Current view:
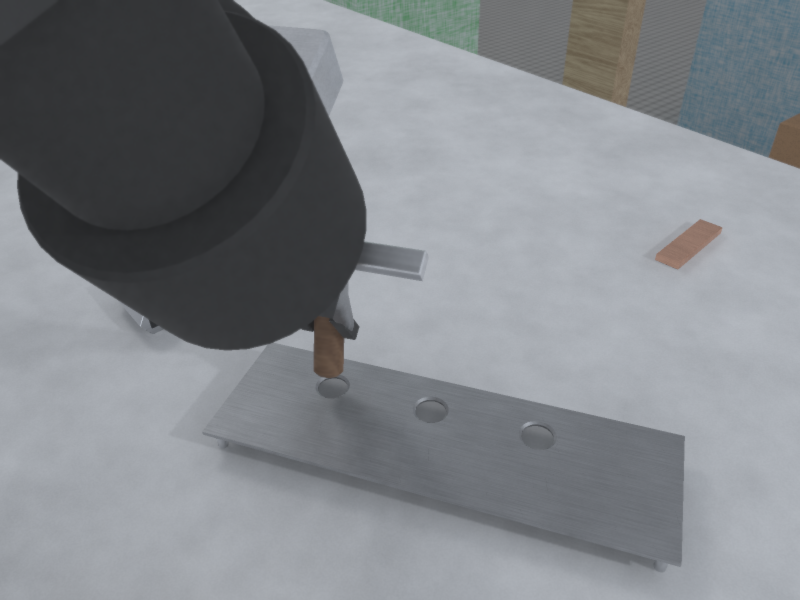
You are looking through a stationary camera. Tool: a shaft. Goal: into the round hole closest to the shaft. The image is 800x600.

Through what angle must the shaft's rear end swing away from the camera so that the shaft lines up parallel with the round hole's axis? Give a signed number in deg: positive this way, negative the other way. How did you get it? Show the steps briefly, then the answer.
If it were straight, the shaft would be seen about 47° from end-on
It's seen about 69° from end-on
Its rear end leans 69 - 47 = 22° away from the camera, so its tip points towards the camera
Answer: -22

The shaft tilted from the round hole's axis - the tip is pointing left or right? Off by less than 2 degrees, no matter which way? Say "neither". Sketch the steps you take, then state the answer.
Tip at [328, 373]
20 mm back along its center line: [329, 334]
If it were straight, that would be at [324, 342]
The difference has a component of 5.4 px right
At about 2.12 px/mm, that's 5.4 / 2.12 = 2.5 mm
Its rear end leans asin(2.5 / 20) = 7° that way, so its tip points left
Answer: Left

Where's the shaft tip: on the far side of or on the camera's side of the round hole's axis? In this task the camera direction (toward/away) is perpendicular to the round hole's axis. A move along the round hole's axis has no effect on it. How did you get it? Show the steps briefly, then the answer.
Tip at [328, 373], round hole at [332, 386]
Gap along the axis ≈ 12.4 mm
Pushed straight in, it lands at [330, 392]
Its miss has a component of 5.7 px towards the camera
Scale that way ≈ 1.41 px/mm
Offset = 5.7 / 1.41 = 4.0 mm
Answer: Camera's side

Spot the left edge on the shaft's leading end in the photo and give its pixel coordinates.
[317, 373]

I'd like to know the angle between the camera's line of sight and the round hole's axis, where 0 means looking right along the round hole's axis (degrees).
46

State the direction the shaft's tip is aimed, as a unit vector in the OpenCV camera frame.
[-0.04, 0.97, 0.24]

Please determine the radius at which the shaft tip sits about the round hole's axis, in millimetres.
4.2
